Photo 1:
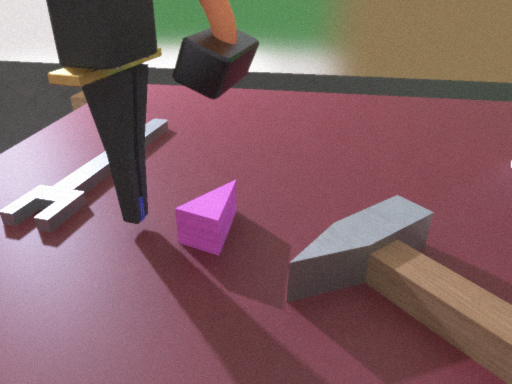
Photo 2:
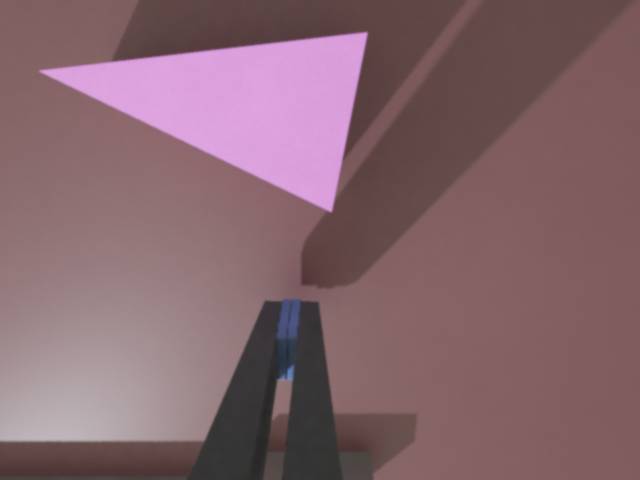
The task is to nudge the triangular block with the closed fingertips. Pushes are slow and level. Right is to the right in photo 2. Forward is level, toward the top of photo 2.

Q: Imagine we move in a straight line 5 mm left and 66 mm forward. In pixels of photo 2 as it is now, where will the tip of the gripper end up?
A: (262, 72)

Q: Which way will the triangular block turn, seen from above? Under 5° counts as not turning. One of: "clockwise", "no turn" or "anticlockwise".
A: anticlockwise

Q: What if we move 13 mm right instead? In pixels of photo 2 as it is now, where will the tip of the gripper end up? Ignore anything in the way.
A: (338, 318)

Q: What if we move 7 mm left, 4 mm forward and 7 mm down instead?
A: (270, 293)
